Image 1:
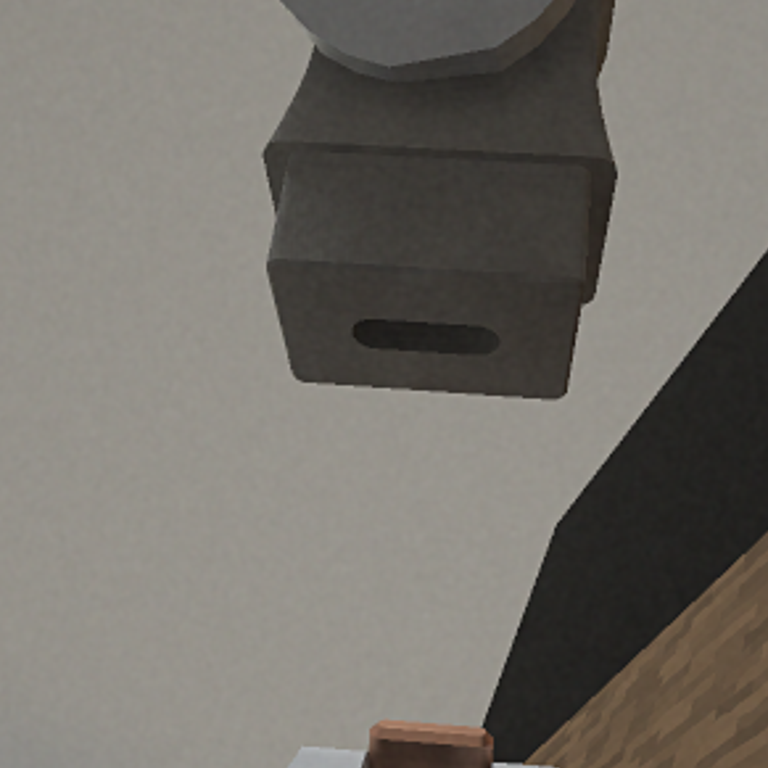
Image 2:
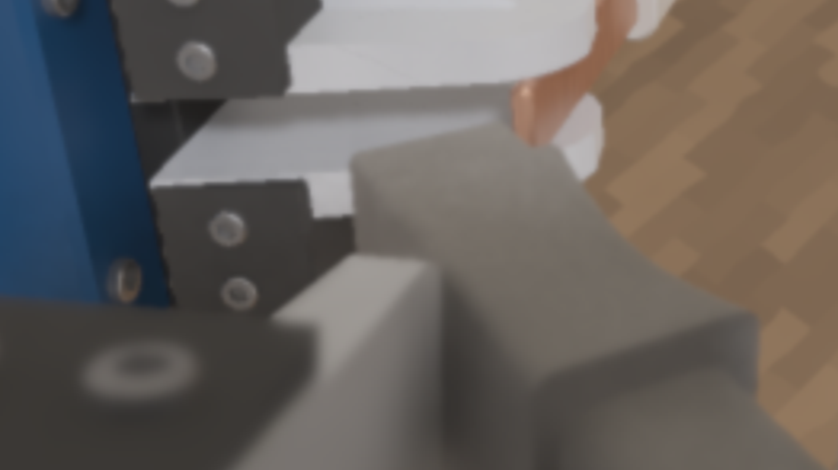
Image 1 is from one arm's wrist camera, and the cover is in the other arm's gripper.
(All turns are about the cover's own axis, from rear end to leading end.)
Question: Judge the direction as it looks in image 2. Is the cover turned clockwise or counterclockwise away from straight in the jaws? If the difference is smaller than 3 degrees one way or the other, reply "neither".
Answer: counterclockwise
